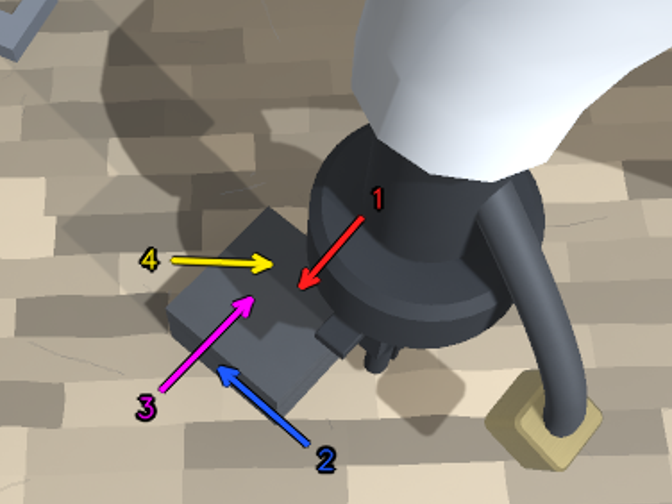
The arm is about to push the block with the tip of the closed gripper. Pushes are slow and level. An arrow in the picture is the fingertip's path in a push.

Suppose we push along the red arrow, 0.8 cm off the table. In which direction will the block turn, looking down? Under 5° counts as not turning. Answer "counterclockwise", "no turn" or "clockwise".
no turn
